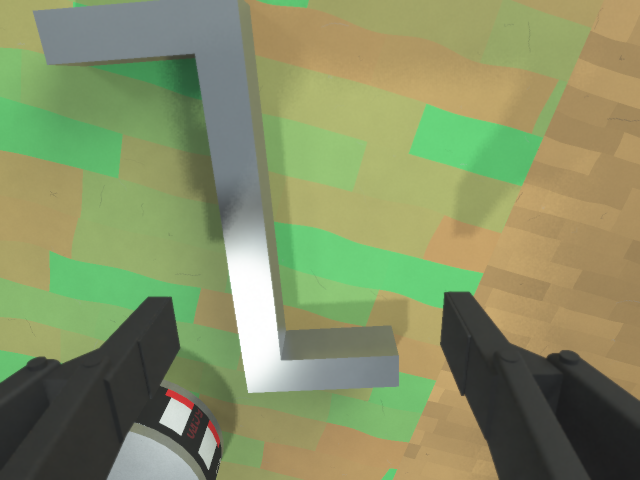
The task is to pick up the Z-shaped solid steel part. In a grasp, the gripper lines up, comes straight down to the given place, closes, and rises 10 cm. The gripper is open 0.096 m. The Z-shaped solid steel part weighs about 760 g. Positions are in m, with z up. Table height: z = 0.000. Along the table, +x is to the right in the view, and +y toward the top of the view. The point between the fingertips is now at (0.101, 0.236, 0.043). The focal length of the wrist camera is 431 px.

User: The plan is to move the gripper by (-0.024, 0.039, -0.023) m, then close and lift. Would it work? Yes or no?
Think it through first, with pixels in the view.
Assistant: Open fingertips: (121, 200) and (373, 194)
Their height above the table: 0.020 m
Way in: clear.
The fingers overlap it by 0.004 m from their tips.
Width at the pads: 0.016 m
Once gripped, the pads press on it head-on.
Weight: about 760 g
Center of mass: (248, 217), 0.010 m horizontally from the middle of where it's gripped
The pads can hold that.
Answer: Yes
